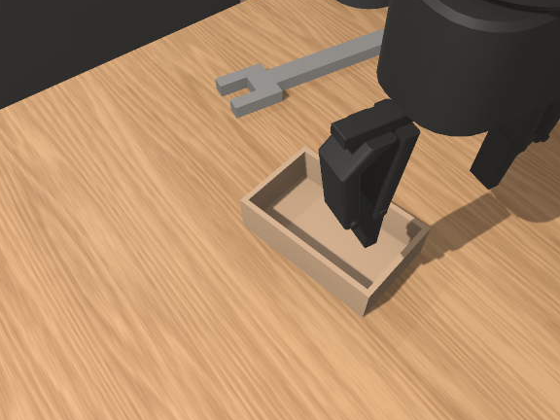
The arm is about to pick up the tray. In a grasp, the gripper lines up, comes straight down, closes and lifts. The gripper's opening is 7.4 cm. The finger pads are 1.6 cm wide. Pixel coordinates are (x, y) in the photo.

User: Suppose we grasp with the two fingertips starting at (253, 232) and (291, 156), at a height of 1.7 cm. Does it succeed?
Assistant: No.
